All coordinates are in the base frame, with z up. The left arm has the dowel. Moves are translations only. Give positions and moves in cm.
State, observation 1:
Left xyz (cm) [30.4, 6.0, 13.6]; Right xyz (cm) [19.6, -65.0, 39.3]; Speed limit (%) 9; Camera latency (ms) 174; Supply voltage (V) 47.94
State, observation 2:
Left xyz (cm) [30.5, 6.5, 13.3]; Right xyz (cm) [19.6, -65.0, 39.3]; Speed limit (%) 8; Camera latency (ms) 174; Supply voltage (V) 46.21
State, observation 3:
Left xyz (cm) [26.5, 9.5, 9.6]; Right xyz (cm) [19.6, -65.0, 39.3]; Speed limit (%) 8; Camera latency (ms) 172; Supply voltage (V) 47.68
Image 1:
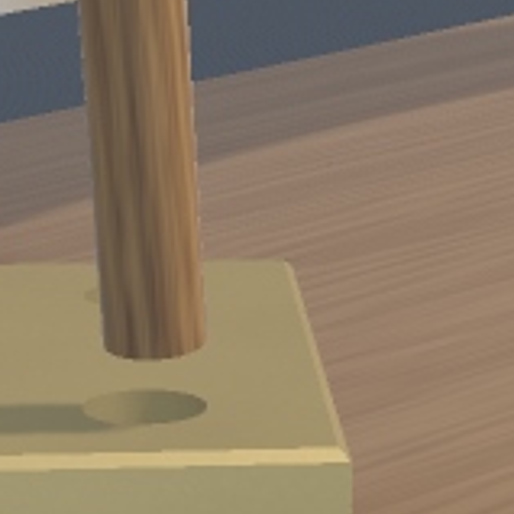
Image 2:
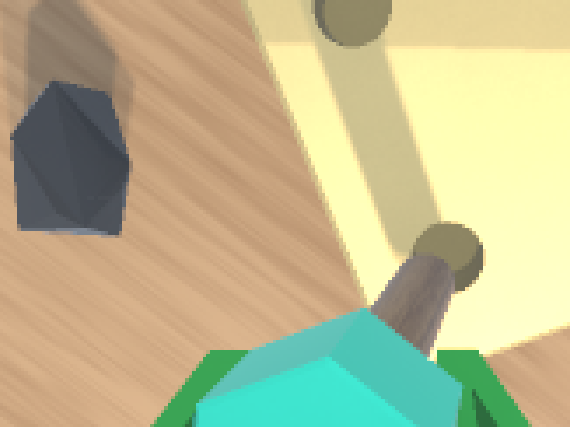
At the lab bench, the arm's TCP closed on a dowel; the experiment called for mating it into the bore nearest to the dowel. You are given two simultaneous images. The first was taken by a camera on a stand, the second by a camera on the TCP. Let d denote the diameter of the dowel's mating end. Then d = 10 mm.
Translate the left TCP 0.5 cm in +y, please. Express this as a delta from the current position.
[0.0, 0.5, 0.0]
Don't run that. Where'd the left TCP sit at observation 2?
[30.5, 6.5, 13.3]
